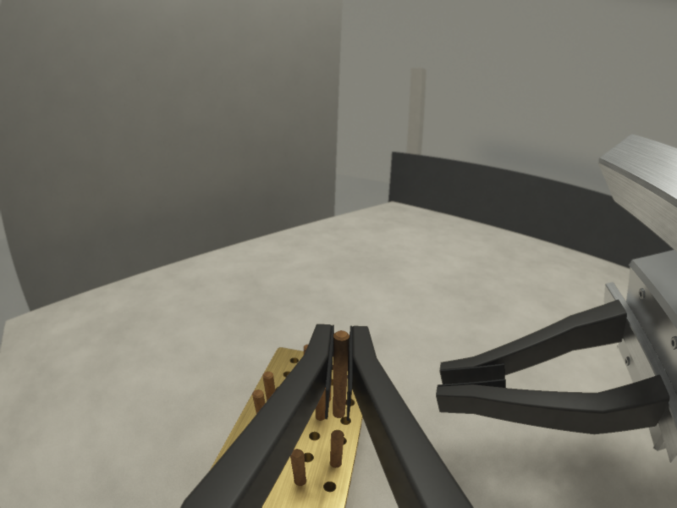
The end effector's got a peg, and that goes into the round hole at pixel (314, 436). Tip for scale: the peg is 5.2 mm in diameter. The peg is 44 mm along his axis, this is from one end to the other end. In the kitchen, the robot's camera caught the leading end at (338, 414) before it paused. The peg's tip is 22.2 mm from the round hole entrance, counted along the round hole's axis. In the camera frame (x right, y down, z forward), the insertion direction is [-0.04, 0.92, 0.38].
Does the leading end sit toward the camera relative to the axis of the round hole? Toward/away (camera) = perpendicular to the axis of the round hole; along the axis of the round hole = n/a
Yes
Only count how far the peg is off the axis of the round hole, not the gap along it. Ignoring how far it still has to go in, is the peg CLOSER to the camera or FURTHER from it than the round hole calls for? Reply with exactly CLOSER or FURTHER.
CLOSER
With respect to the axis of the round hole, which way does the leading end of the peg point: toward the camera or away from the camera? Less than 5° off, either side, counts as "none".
none
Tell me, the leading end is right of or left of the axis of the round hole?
Right
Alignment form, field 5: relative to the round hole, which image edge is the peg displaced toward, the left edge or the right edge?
Right edge
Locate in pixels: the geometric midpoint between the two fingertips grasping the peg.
(341, 340)
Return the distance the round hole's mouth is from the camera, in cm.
15.5 cm
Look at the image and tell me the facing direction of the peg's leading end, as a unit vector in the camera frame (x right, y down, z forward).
[-0.02, 0.91, 0.41]
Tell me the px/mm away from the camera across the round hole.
1.7
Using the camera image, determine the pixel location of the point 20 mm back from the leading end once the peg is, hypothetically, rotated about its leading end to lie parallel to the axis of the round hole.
(340, 382)
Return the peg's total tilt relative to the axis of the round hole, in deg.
1.9
